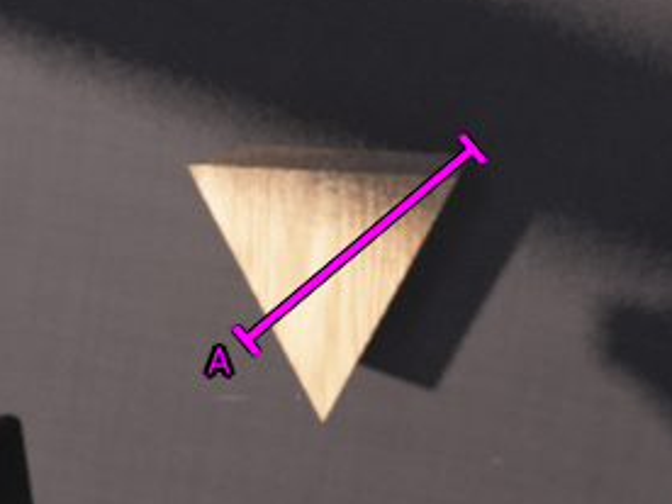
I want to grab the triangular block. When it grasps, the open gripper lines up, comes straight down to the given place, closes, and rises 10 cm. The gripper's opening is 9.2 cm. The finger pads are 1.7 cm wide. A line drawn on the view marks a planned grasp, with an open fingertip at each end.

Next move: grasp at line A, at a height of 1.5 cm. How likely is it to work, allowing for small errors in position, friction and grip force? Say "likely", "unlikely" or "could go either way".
likely
